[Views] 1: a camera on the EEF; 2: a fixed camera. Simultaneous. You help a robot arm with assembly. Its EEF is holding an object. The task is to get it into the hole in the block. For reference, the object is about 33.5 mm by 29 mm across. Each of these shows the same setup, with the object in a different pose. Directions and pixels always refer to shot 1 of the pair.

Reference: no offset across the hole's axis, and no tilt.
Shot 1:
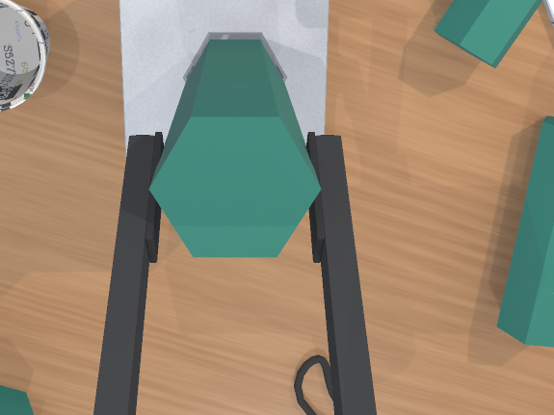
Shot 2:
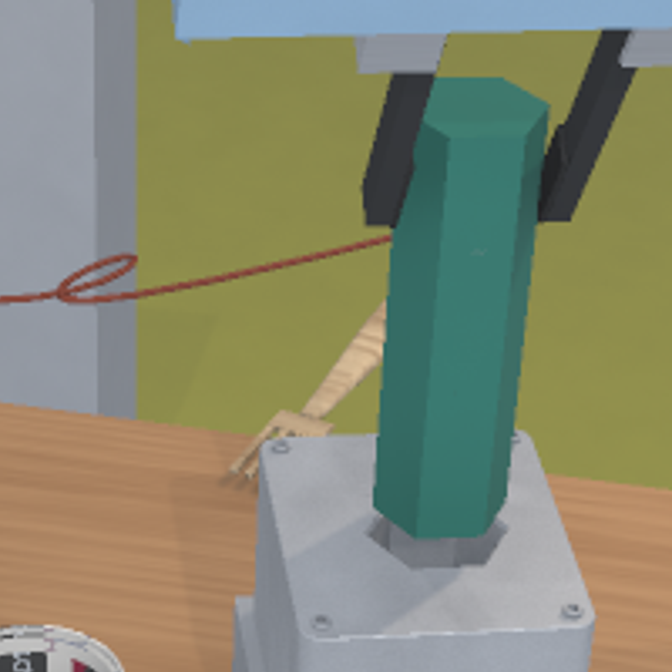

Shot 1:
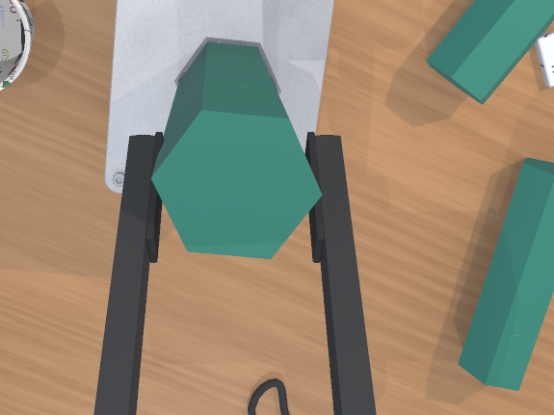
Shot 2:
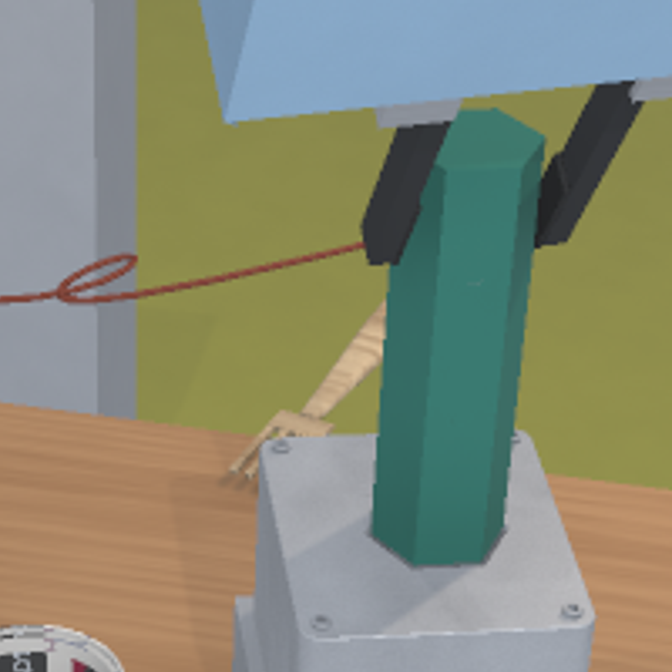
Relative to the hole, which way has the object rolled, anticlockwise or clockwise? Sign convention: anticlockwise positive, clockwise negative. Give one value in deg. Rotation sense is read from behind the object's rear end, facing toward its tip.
0

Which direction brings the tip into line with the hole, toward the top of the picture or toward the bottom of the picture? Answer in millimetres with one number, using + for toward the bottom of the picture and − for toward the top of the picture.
0

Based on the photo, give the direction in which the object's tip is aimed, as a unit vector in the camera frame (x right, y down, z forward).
[-0.03, -0.24, 0.97]

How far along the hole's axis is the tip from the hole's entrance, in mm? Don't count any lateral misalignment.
0 mm
